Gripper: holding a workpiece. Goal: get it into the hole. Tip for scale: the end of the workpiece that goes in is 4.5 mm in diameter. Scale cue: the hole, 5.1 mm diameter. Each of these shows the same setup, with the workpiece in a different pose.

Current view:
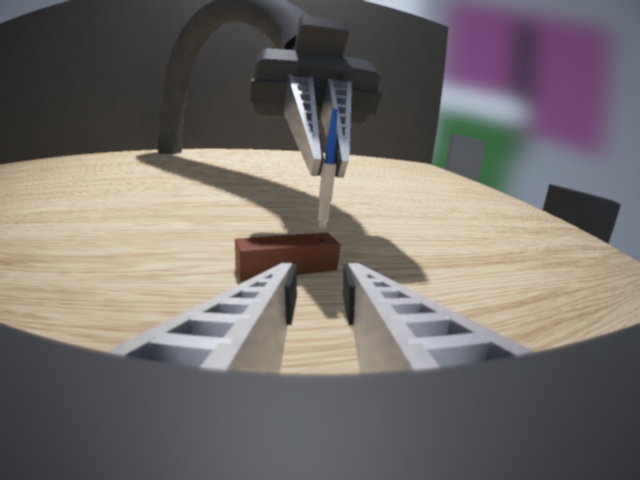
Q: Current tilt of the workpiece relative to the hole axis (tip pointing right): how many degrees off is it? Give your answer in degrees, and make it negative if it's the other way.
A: 0
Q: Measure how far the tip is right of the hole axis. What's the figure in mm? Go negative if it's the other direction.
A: 0
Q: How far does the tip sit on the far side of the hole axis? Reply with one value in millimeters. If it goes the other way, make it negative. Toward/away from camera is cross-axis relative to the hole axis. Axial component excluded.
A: 0
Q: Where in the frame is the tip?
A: (322, 226)
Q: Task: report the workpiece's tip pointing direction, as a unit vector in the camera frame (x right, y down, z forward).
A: [-0.10, 0.92, 0.39]
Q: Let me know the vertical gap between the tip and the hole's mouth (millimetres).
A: 10

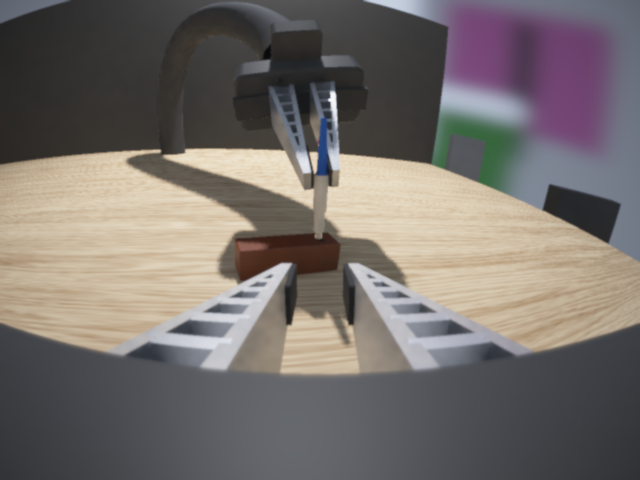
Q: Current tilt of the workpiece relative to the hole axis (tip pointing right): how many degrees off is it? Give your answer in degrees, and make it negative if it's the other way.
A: 3
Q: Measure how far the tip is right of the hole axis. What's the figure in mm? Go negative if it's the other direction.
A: -2
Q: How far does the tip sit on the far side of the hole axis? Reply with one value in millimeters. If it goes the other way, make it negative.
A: -5
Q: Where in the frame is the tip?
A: (318, 237)
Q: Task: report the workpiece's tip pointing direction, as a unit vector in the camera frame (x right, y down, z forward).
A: [-0.04, 0.90, 0.43]
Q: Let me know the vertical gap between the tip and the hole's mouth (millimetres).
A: 3

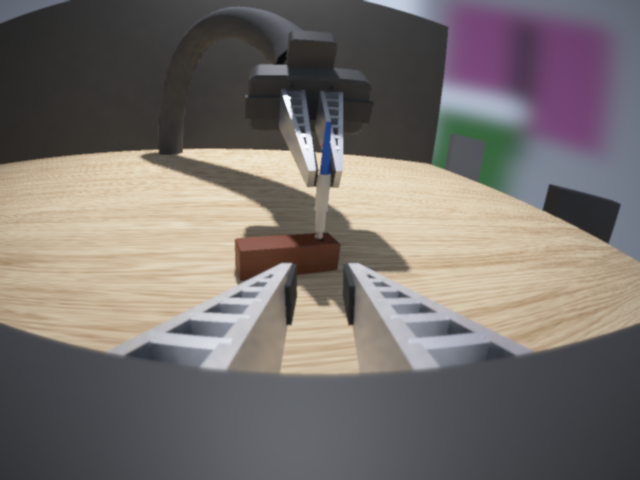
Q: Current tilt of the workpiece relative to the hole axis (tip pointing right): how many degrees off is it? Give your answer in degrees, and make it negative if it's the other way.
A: 1
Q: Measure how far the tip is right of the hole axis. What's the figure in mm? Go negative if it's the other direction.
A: -2
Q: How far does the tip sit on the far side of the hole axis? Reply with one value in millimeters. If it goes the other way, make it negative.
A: 0
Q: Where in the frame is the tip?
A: (318, 237)
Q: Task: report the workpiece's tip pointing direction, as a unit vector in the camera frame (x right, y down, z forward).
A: [-0.08, 0.96, 0.28]
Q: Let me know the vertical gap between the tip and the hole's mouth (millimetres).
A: 2

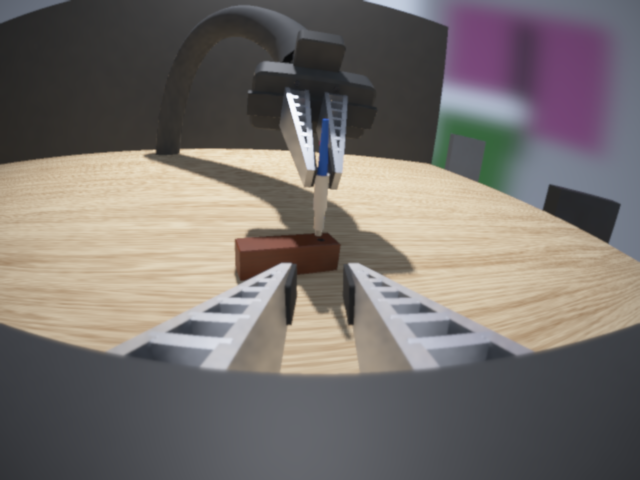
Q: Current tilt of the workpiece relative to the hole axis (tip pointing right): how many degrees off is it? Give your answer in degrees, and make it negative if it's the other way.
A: 2
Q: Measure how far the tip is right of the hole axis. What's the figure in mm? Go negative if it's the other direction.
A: -2
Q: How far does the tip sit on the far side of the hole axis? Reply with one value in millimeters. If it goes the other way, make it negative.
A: 2
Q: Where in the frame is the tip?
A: (318, 234)
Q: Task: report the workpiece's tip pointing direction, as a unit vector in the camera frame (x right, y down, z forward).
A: [-0.06, 0.88, 0.48]
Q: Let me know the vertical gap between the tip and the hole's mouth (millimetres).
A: 3

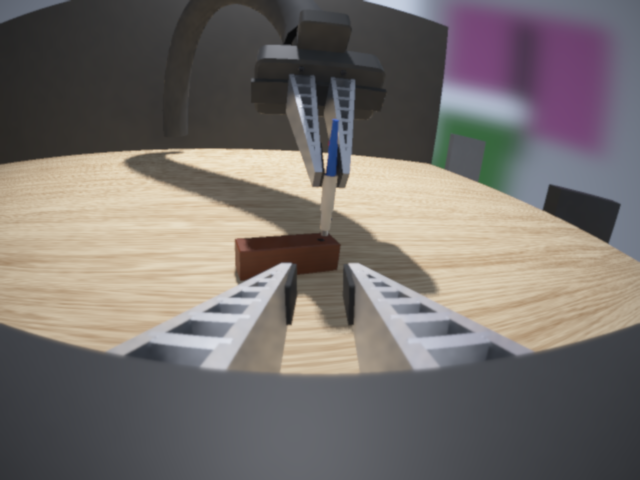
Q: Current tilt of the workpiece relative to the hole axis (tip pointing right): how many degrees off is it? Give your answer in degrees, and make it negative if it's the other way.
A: 1
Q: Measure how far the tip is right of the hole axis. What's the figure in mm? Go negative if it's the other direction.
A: 2
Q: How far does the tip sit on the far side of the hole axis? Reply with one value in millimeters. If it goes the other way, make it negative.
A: 2
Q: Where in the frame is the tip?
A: (324, 234)
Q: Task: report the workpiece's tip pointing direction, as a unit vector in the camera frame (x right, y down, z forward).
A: [-0.08, 0.87, 0.48]
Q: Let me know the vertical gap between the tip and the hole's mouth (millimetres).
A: 3

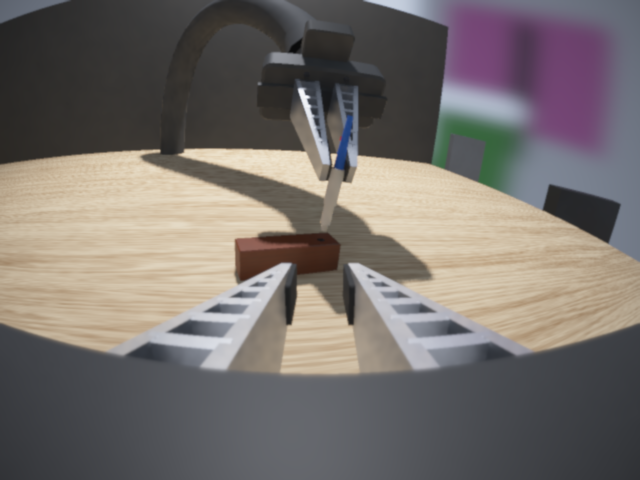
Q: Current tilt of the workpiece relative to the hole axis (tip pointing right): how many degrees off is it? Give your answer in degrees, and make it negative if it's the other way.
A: -7
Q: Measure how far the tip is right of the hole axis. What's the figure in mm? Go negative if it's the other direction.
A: 1
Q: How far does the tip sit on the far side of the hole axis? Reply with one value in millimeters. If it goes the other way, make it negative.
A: 1
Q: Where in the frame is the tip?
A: (323, 230)
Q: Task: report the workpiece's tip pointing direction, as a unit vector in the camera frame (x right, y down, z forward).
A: [-0.22, 0.91, 0.35]
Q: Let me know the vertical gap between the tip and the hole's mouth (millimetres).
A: 7

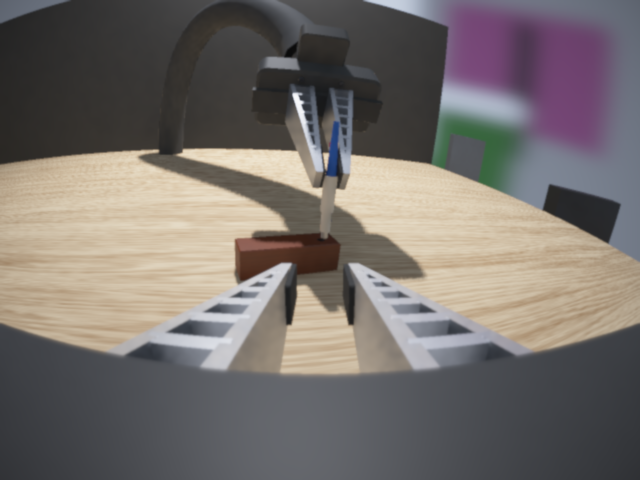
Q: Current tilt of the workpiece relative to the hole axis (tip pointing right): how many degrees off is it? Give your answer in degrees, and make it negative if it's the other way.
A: 0
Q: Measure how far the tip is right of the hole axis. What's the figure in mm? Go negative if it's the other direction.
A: 2
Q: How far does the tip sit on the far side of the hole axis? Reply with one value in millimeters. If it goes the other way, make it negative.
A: 1
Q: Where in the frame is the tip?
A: (323, 237)
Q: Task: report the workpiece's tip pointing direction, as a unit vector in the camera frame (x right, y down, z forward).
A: [-0.10, 0.92, 0.39]
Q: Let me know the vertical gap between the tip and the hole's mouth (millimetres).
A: 2
